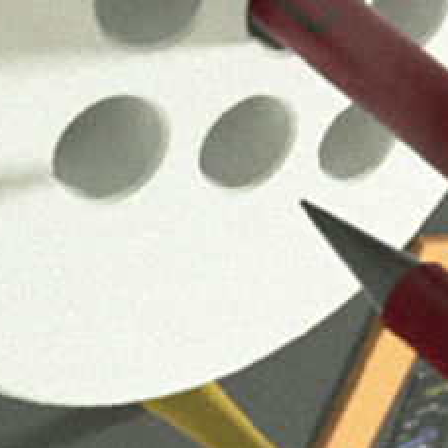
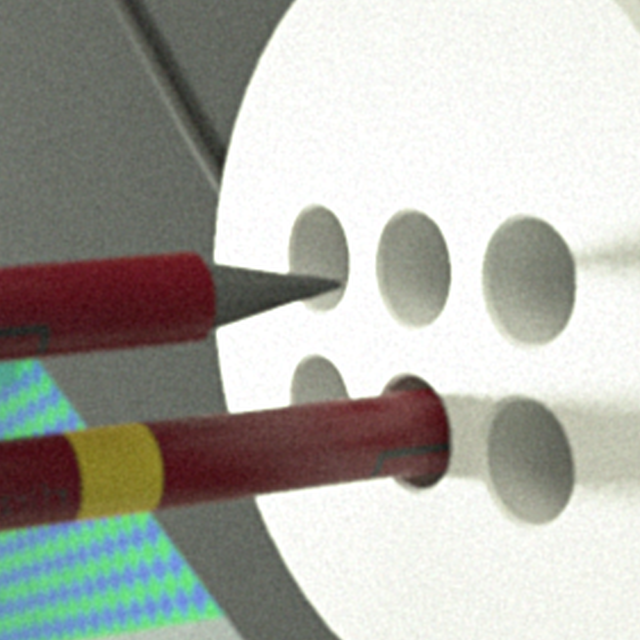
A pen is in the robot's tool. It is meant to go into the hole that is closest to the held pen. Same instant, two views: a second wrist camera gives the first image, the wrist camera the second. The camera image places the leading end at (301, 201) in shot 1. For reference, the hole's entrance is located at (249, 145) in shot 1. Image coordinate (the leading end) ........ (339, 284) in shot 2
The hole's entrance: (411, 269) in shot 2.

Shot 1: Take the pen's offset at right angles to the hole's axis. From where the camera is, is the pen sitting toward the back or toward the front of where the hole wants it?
front
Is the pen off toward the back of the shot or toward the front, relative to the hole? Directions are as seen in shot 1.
Toward the front
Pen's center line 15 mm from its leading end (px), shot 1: (398, 283)
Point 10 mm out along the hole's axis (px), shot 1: (311, 198)
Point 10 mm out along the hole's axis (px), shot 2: (332, 276)
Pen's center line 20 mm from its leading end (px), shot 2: (169, 299)
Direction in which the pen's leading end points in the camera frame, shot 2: [0.94, -0.09, 0.33]
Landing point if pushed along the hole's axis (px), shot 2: (428, 276)
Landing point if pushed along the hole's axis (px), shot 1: (230, 142)
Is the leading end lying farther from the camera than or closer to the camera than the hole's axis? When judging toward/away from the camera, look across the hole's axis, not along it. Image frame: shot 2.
Closer
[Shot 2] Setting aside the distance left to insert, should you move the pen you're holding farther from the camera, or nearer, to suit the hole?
Farther
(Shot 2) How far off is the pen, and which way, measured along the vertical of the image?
0.9 mm toward the bottom
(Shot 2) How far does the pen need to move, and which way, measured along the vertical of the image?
0.9 mm toward the top
